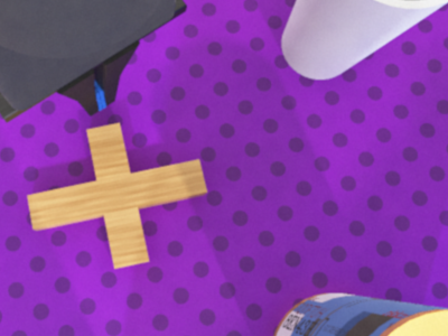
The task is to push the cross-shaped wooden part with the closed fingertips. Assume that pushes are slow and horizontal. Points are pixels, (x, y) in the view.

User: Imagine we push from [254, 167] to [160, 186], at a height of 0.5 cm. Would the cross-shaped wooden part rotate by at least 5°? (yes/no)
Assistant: no
